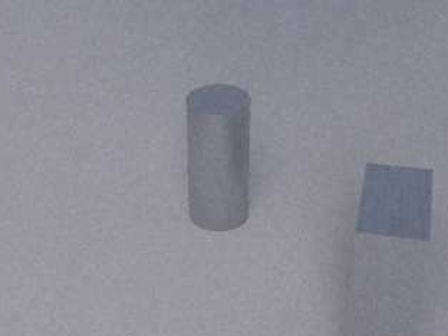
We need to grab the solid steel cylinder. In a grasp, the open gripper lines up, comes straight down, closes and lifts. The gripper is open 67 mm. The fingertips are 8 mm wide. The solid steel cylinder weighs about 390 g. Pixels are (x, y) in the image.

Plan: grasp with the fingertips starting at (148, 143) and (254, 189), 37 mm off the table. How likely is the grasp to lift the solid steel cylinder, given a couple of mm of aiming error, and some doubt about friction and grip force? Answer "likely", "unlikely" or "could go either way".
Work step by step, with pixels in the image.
Way in: clear.
The fingers overlap it by 30 mm from their tips.
They meet a corner or a slope.
That's too steep for friction to hold.
Answer: unlikely
